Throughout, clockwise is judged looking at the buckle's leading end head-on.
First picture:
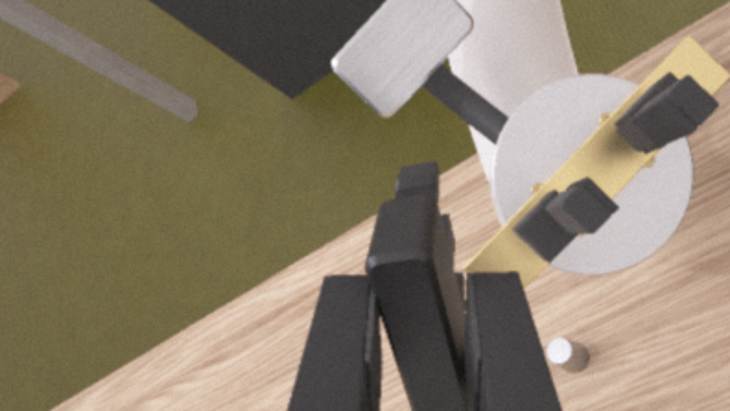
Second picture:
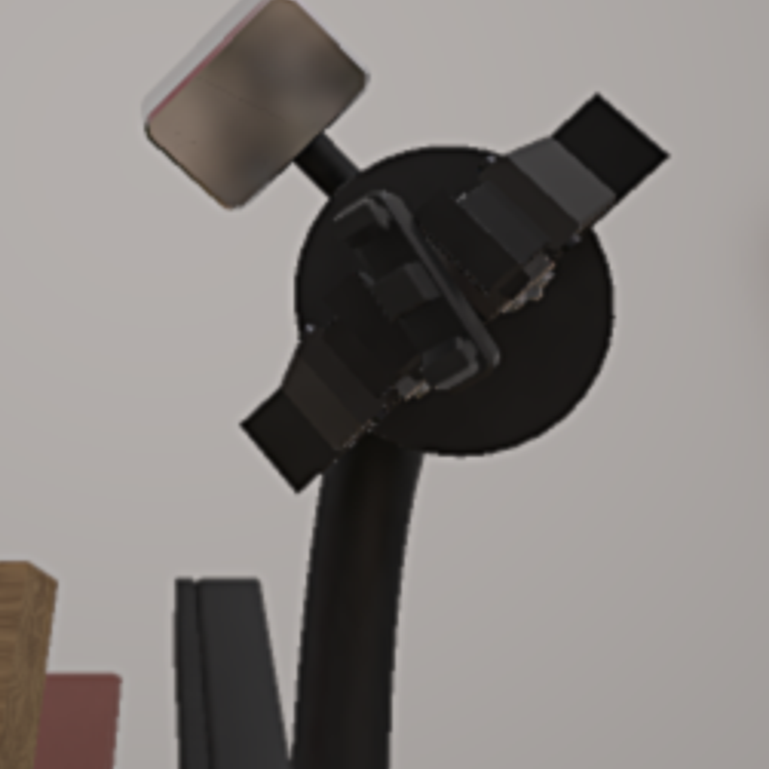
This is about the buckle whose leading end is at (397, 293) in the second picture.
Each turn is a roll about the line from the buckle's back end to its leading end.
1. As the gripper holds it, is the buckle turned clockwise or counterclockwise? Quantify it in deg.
12° clockwise

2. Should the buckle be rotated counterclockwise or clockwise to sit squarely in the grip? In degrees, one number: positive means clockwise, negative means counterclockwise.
-12

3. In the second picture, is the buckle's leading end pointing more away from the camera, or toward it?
toward
